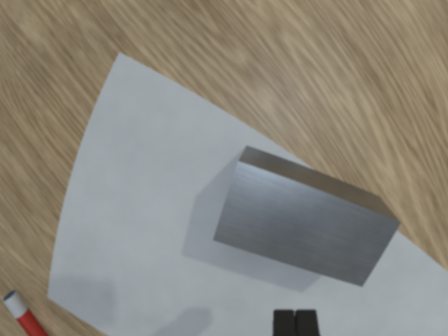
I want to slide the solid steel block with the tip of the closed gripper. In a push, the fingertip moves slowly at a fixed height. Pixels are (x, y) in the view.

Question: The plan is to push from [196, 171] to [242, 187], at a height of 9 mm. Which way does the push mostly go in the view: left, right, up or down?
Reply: right

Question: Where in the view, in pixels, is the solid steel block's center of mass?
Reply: [305, 215]

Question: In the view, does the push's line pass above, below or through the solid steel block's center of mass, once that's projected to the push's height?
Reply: Through it

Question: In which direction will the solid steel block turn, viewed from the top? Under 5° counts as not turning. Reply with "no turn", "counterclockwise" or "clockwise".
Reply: no turn
